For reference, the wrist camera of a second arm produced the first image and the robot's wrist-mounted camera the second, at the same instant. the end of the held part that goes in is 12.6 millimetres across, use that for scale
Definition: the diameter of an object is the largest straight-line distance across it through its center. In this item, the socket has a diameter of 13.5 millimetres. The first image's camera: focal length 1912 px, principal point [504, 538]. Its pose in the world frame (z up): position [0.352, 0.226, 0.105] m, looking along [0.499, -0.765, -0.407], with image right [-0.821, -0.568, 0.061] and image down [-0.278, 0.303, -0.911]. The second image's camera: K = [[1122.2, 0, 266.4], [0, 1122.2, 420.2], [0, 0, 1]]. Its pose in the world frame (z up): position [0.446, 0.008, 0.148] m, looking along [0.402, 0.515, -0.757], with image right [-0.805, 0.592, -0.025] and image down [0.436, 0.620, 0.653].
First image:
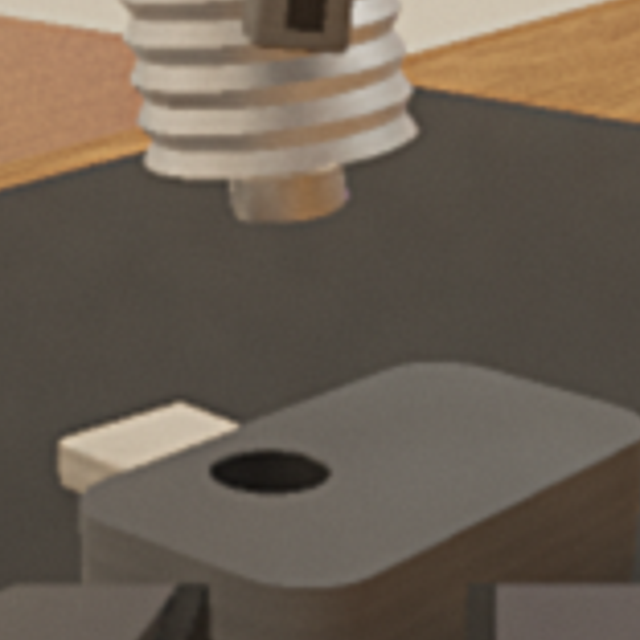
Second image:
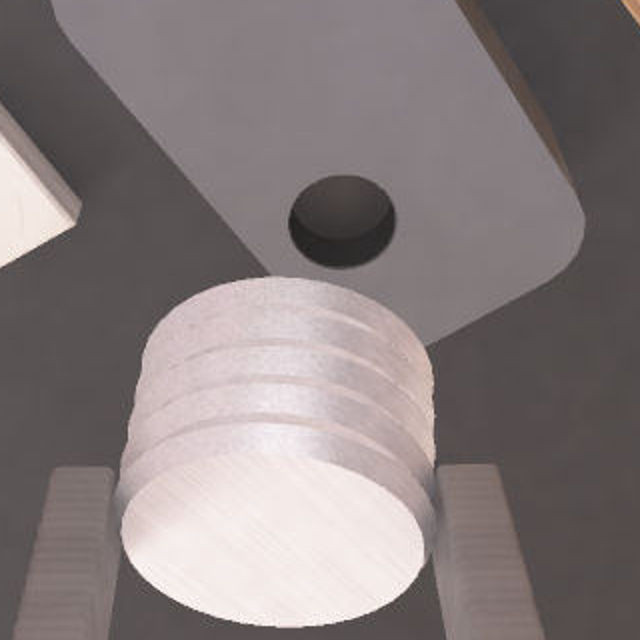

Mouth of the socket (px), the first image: [270, 471]
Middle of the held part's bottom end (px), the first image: [290, 208]
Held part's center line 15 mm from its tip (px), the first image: [271, 73]
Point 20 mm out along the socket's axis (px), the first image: [272, 303]
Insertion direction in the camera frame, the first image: [-0.06, 0.91, 0.41]
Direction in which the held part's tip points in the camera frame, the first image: [0.10, 0.91, 0.40]
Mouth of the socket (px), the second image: [342, 223]
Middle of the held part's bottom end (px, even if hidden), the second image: [290, 336]
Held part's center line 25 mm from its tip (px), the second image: [273, 527]
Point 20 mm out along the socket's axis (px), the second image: [347, 314]
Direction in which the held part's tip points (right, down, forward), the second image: [0.08, -0.76, 0.65]
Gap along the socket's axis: 29.0 mm
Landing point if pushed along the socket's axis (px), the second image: [293, 199]
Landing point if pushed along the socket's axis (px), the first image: [286, 448]

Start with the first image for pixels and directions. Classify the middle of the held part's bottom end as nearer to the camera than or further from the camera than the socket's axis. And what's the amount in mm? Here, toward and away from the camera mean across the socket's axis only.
Further, 7.0 mm

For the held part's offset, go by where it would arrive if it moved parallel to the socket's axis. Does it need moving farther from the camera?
No.

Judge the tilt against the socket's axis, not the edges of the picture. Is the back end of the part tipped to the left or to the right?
left

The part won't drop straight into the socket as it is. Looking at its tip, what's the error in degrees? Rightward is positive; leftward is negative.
+9°

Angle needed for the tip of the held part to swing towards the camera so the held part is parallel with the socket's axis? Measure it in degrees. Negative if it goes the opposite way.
-1

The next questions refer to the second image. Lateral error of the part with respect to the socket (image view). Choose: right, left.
Left
